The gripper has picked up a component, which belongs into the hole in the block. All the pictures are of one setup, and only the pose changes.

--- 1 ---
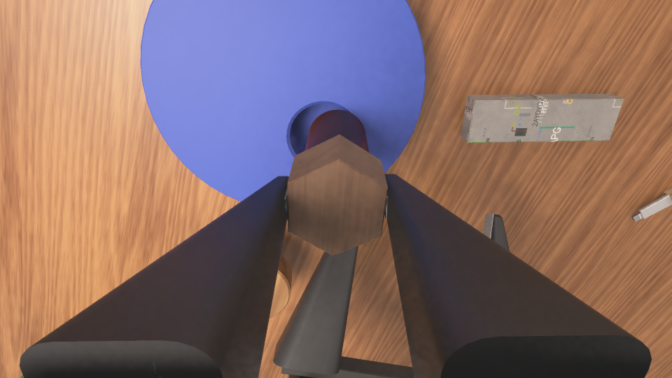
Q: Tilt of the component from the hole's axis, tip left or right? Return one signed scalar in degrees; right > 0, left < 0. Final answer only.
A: 3
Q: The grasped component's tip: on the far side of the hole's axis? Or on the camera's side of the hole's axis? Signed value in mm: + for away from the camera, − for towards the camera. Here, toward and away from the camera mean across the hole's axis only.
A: -0.2
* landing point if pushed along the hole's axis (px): (337, 136)
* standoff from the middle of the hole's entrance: 0.8 mm

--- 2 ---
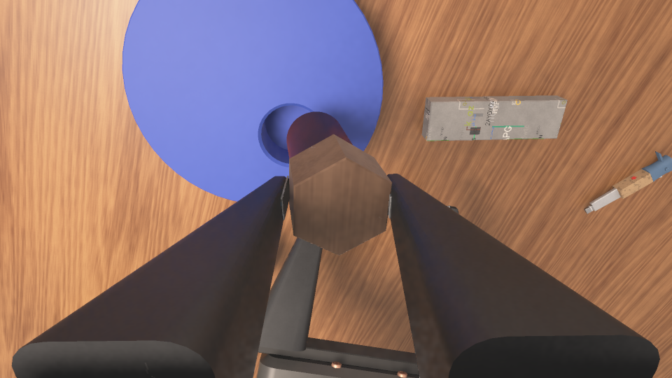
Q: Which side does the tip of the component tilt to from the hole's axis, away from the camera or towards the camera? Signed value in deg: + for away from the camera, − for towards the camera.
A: 1
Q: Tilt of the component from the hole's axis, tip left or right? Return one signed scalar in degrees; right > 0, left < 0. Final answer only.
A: -7
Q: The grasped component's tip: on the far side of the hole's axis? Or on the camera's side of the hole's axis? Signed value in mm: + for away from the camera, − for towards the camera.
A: -6.4
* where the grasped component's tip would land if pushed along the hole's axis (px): (314, 126)
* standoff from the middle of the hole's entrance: 18.6 mm

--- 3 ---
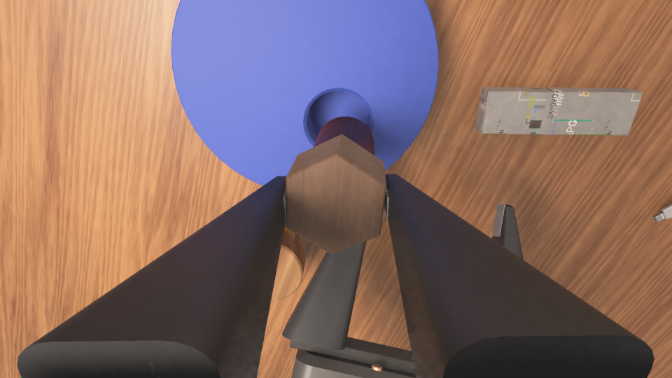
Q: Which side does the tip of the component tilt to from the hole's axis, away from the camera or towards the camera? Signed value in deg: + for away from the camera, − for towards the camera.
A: 3
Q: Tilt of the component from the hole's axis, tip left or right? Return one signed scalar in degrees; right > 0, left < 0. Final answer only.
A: 3
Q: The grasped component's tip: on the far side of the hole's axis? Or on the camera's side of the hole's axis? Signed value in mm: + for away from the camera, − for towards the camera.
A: 6.3
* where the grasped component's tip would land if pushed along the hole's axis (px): (345, 136)
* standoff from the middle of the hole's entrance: 11.4 mm

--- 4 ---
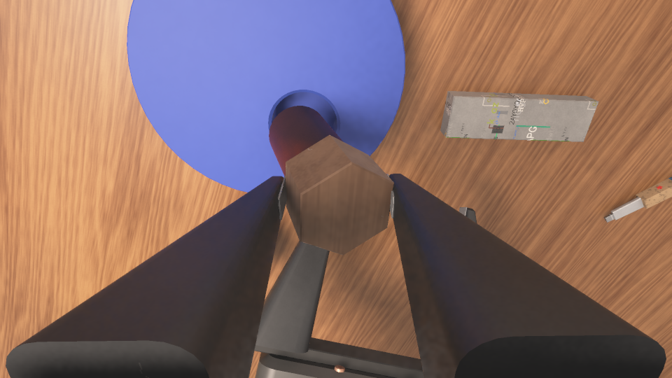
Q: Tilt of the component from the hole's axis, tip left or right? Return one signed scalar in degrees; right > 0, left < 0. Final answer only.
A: -17
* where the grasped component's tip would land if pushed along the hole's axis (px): (298, 125)
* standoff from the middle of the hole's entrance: 10.7 mm

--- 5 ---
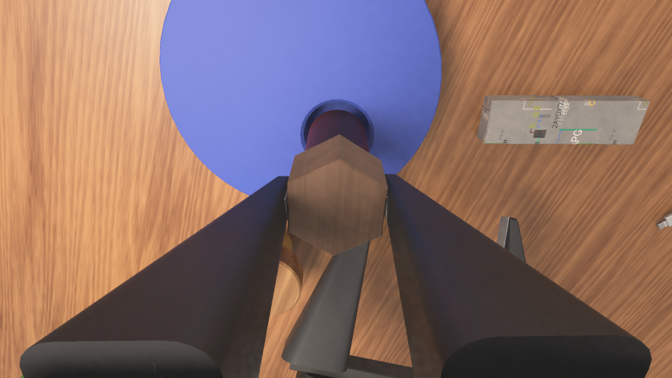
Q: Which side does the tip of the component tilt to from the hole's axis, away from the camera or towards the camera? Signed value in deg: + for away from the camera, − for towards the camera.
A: 0
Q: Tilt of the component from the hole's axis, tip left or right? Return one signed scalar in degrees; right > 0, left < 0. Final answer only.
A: 0
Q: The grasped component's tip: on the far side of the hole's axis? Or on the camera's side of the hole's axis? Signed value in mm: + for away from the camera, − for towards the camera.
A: 0.0
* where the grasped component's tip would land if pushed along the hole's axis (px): (337, 136)
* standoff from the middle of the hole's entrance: 1.0 mm

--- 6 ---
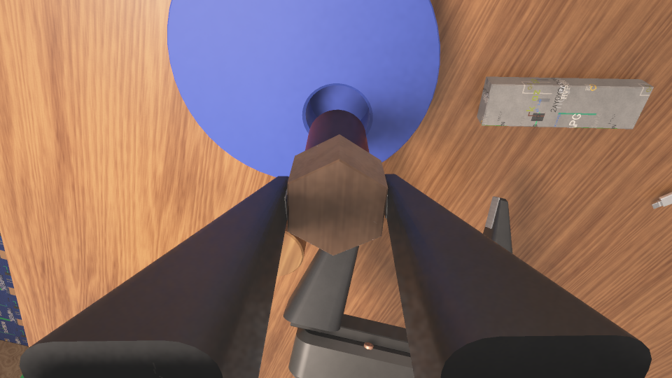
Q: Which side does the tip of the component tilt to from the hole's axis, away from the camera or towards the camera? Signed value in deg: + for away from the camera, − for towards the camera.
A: 9
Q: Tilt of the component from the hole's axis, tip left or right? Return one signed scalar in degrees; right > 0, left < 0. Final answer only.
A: -2
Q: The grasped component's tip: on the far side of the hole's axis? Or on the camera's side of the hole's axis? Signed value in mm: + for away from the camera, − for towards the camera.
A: 3.3
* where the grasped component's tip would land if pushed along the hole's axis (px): (338, 123)
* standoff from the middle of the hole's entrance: 13.8 mm
